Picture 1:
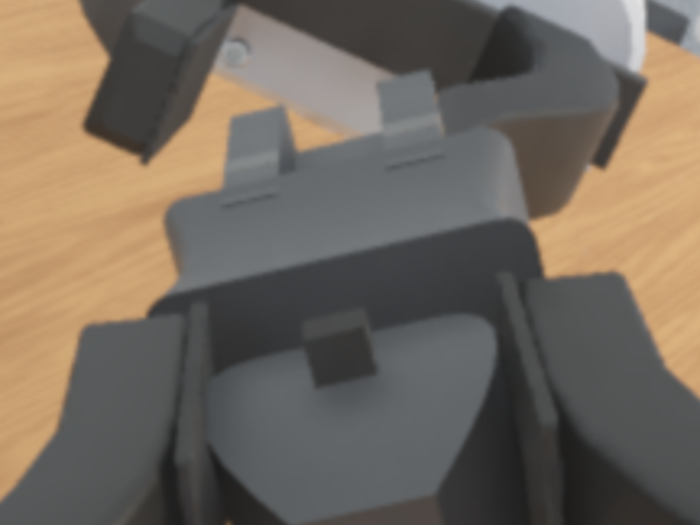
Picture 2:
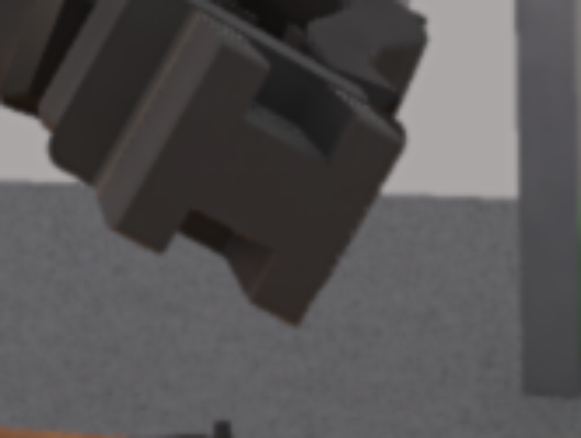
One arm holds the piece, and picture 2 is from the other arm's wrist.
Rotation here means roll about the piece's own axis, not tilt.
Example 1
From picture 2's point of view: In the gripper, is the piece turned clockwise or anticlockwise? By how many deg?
clockwise, 8°
